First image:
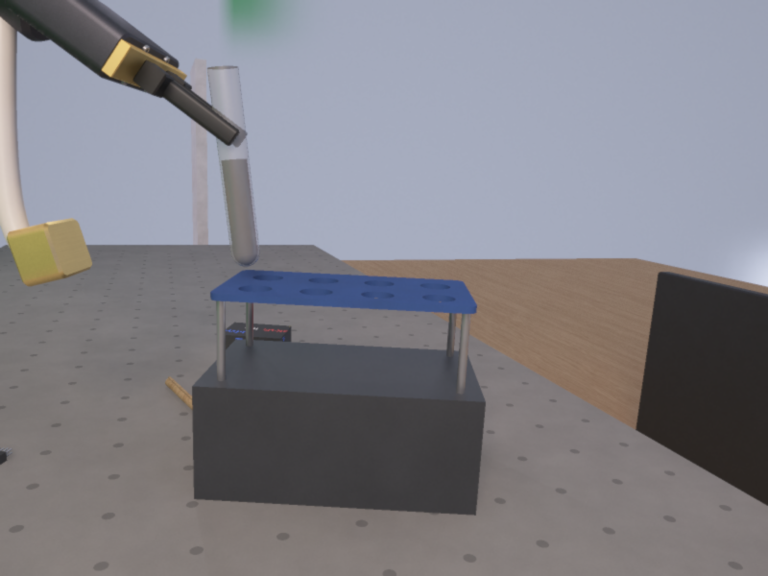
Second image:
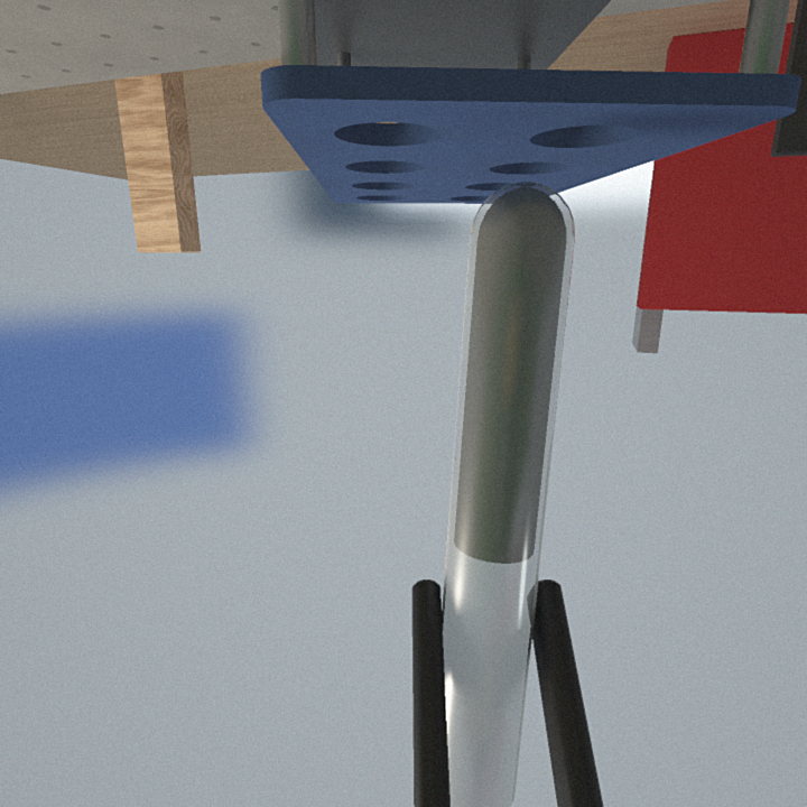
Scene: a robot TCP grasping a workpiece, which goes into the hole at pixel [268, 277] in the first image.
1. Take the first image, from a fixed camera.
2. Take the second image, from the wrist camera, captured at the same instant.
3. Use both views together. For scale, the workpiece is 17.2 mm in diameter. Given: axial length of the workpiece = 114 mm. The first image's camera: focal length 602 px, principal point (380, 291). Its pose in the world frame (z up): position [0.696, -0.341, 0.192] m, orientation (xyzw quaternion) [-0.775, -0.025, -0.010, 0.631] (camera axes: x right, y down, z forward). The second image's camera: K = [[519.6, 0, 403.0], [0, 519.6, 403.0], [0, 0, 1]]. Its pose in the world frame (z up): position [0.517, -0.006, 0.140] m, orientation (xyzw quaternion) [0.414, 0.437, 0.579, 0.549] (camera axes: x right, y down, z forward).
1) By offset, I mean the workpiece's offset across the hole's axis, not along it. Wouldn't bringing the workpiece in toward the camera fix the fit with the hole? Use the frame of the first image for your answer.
No
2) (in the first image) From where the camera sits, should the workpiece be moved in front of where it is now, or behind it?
behind
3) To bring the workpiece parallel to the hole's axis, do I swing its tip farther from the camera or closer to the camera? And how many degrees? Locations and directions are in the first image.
2° closer
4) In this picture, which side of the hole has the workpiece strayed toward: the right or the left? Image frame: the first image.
It has strayed toward the left.
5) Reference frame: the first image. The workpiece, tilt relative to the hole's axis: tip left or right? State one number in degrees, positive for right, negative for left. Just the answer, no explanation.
+7
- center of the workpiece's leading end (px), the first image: (247, 265)
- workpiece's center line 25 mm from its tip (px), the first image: (242, 225)
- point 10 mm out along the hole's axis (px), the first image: (268, 262)
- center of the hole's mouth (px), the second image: (583, 137)
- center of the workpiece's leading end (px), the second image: (526, 184)
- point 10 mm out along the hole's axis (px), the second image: (578, 197)
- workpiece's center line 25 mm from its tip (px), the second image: (512, 336)
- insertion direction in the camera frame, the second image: [0.00, -0.96, -0.27]
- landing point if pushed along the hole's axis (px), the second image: (530, 122)
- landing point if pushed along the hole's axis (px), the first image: (247, 280)
